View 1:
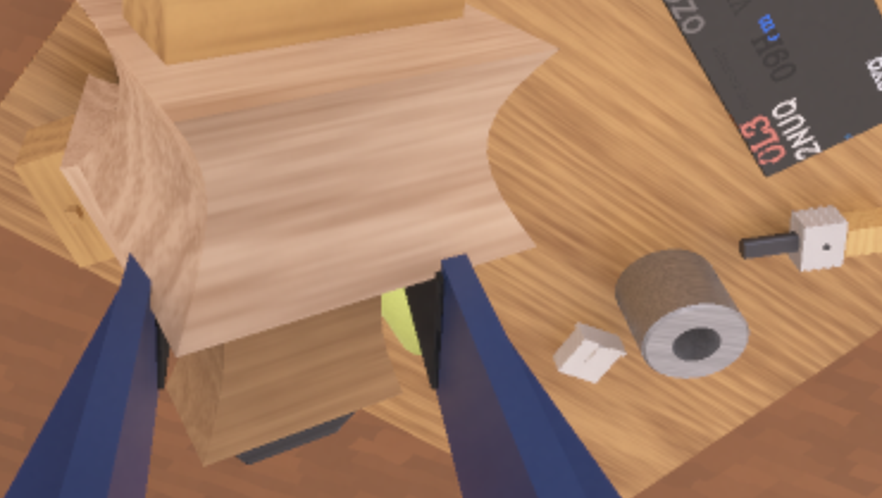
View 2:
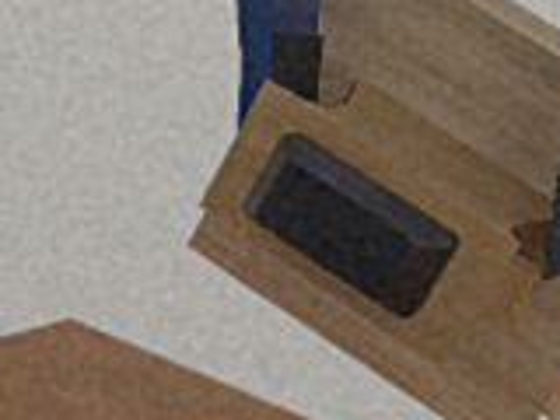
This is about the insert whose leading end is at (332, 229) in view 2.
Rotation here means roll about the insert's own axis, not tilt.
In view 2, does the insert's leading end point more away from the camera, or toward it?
Toward

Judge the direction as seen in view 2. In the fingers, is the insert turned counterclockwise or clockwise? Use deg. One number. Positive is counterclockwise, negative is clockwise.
-24
